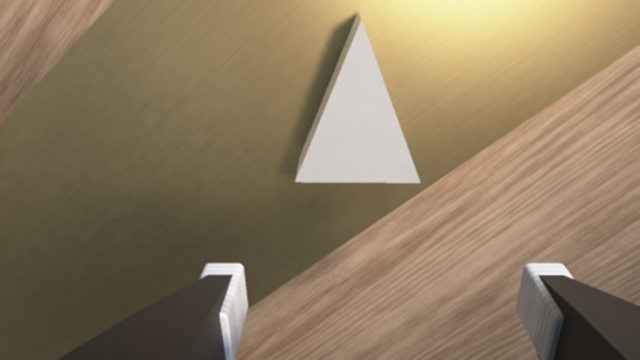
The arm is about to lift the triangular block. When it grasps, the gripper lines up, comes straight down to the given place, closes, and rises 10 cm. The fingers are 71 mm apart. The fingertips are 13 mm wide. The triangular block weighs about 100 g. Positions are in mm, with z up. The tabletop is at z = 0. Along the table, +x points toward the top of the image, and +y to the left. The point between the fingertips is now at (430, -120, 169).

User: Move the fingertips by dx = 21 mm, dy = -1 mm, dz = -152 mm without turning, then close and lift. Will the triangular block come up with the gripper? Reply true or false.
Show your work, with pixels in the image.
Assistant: Open fingertips: (297, 77) and (429, 75)
Their height above the table: 16 mm
Way in: clear.
The fingers overlap it by 24 mm from their tips.
Width at the pads: 31 mm
Once gripped, the pads press on it about 25° from head-on.
Weight: about 100 g
Center of mass: (357, 121), 24 mm horizontally from the middle of where it's gripped
The pads can hold that.
Answer: true

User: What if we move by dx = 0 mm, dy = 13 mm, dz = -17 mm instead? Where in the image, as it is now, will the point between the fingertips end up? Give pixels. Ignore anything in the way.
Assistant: (331, 249)

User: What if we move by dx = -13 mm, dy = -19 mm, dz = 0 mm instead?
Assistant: (446, 326)

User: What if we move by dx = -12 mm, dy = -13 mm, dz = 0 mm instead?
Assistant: (425, 323)

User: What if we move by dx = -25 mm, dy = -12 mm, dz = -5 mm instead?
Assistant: (415, 345)

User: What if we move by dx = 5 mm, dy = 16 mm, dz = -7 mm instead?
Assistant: (318, 255)

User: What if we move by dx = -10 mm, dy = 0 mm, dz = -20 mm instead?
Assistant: (373, 272)

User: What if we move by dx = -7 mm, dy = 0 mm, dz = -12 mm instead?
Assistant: (376, 279)
